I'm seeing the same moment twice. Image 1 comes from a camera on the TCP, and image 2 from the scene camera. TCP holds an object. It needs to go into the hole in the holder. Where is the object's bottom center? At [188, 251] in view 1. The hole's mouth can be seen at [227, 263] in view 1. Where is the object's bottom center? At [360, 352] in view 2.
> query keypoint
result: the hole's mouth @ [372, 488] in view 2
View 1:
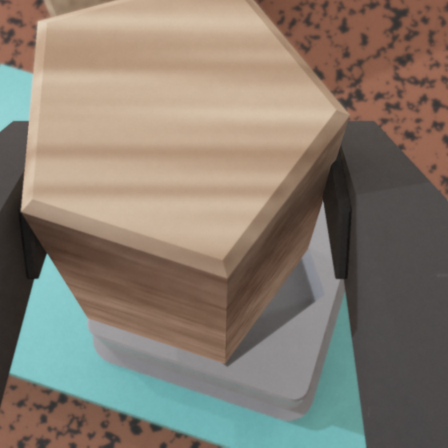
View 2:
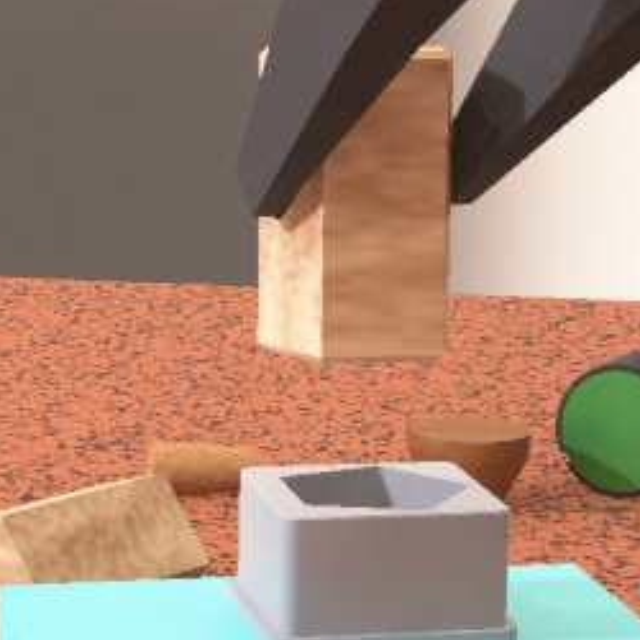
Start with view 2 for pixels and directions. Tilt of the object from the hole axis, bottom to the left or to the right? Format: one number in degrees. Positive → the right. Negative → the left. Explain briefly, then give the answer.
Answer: Bottom at [360, 352]
30 mm back along its center line: [363, 173]
If it were straight, that would be at [366, 174]
The difference has a component of 2.5 px to the left
At about 6.05 px/mm, that's 2.5 / 6.05 = 0.4 mm
Its tail end leans asin(0.4 / 30) = 1° that way, so its bottom points to the right
Answer: 1
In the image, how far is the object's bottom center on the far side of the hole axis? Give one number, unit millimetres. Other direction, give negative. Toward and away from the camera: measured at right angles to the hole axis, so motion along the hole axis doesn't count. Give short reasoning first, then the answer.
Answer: Bottom at [360, 352], hole at [372, 488]
Gap along the axis ≈ 24.8 mm
Pushed straight in, it lands at [356, 495]
Its miss has a component of 7.9 px nearer to the camera
Scale that way ≈ 1.36 px/mm
Offset = 7.9 / 1.36 = 5.8 mm
Answer: -5.8
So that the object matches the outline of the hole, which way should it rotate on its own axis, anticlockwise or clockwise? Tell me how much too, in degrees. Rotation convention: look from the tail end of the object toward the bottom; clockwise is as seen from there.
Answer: 18° clockwise
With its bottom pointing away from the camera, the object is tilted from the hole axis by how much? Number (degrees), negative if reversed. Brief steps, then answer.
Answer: If it were straight, the object would be seen about 79° from end-on
It's seen about 83° from end-on
Its tail end leans 83 - 79 = 4° further from the camera, so its bottom points nearer to the camera
Answer: -4
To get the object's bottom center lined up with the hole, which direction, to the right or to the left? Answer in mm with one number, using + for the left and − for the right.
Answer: -2.7
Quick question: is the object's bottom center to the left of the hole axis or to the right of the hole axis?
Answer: left
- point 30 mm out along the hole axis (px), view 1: [224, 219]
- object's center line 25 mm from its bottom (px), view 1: [182, 195]
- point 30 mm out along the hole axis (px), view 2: [377, 316]
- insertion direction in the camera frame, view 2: [-0.03, 0.97, 0.26]
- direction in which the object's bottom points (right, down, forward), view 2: [-0.01, 0.98, 0.20]
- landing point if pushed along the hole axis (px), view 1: [196, 282]
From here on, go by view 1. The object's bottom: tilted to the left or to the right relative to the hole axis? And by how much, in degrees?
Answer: 1° left
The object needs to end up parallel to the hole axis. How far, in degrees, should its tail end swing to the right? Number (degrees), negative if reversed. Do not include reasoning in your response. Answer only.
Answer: -1
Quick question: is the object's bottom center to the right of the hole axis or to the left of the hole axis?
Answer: left
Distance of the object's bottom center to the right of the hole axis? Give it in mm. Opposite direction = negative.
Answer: -5.3
